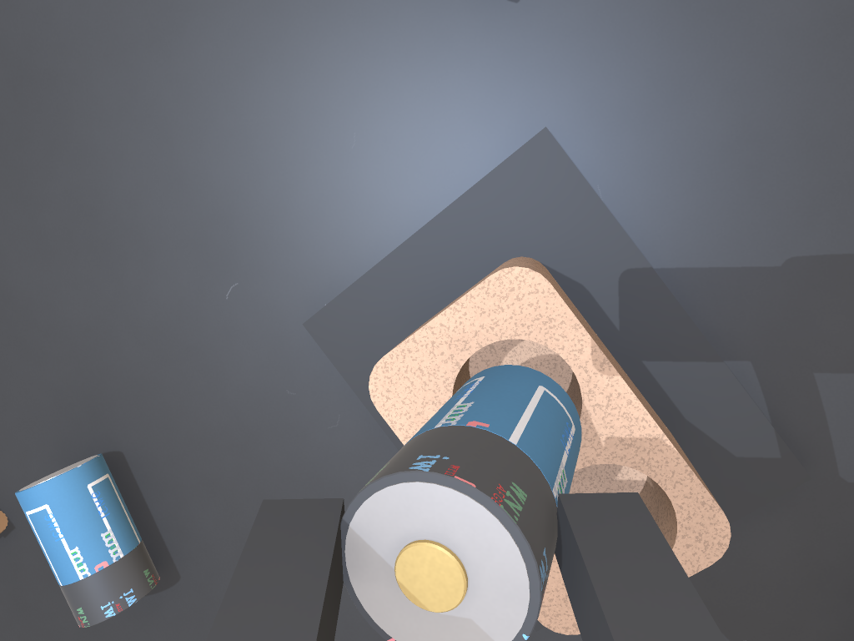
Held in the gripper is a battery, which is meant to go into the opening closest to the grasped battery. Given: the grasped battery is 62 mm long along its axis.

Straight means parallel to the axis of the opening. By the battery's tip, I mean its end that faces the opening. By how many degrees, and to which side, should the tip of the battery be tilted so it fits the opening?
9.1° to the left
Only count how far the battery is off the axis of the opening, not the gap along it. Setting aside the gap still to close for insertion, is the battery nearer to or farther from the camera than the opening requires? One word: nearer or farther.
farther
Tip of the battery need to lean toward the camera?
No
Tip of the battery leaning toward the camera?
Yes
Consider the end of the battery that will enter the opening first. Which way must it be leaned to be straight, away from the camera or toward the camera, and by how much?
Away from the camera, 3.4°
